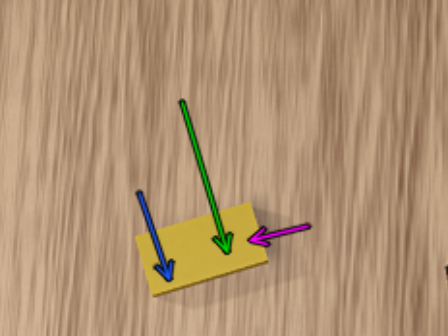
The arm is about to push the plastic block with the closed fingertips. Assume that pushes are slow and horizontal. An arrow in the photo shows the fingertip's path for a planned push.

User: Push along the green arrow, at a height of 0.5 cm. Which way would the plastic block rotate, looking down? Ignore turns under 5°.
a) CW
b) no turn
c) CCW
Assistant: a
